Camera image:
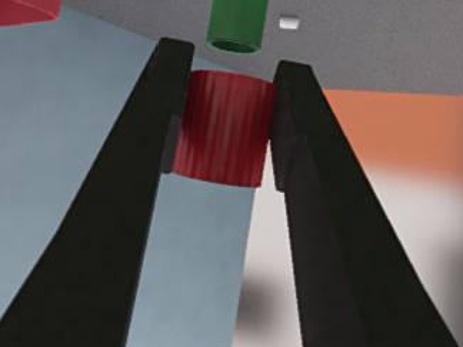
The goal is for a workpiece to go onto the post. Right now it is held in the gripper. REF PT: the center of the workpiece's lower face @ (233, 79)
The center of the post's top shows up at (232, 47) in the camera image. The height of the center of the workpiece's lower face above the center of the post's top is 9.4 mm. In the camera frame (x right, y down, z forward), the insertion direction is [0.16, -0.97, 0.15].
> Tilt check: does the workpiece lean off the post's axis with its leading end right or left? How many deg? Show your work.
Leading end at (233, 79)
20 mm back along its center line: (219, 162)
If it were straight, that would be at (219, 162)
The difference has a component of 0.3 px left
At about 4.25 px/mm, that's 0.3 / 4.25 = 0.1 mm
Its back end leans asin(0.1 / 20) = 0° that way
Answer: 0°
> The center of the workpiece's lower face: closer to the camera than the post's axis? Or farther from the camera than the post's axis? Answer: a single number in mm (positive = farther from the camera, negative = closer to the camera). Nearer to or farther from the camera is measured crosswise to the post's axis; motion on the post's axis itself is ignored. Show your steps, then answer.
Leading end at (233, 79), post at (232, 47)
Gap along the axis ≈ 9.4 mm
Pushed straight on, it lands at (239, 42)
Its miss has a component of 5.9 px closer to the camera
Scale that way ≈ 0.91 px/mm
Offset = 5.9 / 0.91 = 6.5 mm
Answer: -6.5
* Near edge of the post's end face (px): (233, 40)
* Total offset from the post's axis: 6.7 mm
